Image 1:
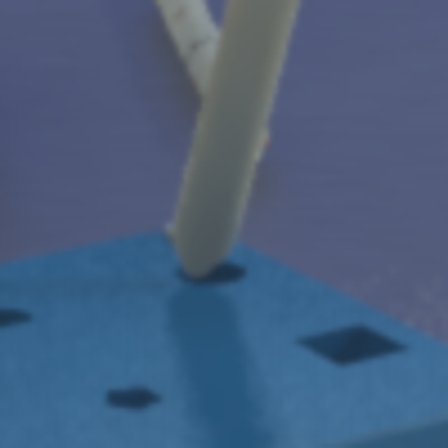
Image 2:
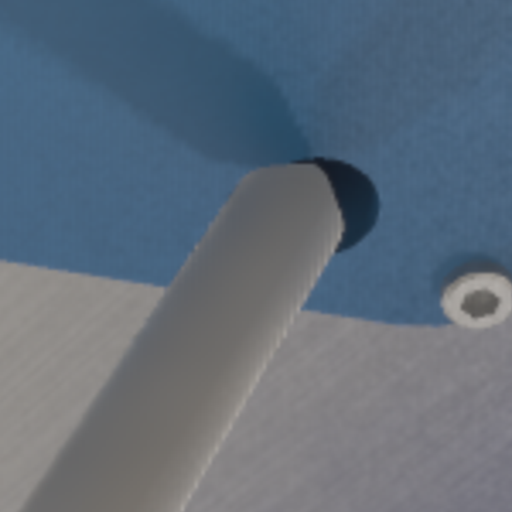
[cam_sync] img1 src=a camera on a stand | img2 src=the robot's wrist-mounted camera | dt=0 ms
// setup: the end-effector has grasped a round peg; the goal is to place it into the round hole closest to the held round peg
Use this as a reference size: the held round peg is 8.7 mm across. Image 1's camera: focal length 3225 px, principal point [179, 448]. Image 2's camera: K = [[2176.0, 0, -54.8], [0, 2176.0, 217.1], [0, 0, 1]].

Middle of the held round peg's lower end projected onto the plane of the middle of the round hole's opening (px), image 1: [195, 281]
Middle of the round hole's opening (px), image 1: [211, 272]
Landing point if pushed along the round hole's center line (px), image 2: [307, 167]
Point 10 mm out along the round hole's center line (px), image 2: [323, 290]
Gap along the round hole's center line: 1.7 mm
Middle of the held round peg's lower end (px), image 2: [308, 181]
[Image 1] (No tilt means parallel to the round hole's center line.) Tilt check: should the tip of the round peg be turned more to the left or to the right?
right
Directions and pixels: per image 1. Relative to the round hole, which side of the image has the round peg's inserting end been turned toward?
Left
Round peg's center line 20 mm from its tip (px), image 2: [216, 326]
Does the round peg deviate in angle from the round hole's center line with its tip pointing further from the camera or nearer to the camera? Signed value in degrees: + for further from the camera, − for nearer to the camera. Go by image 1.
18.0
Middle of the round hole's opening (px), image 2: [316, 207]
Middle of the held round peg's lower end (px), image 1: [195, 269]
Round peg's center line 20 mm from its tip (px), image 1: [225, 150]
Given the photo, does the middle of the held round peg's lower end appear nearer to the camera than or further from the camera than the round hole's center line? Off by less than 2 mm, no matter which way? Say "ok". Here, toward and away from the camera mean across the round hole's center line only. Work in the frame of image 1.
Nearer
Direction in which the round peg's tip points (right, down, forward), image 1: [-0.19, 0.74, 0.64]
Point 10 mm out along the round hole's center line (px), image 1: [210, 202]
